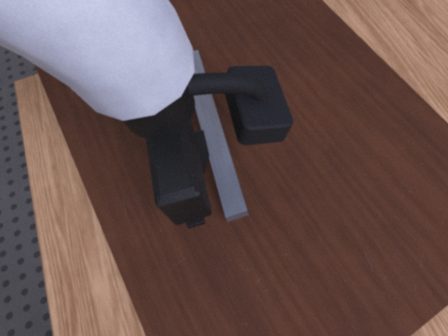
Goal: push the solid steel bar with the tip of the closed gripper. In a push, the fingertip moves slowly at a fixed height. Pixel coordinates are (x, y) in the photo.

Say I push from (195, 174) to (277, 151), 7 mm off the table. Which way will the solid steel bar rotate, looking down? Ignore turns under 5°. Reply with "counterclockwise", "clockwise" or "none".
counterclockwise
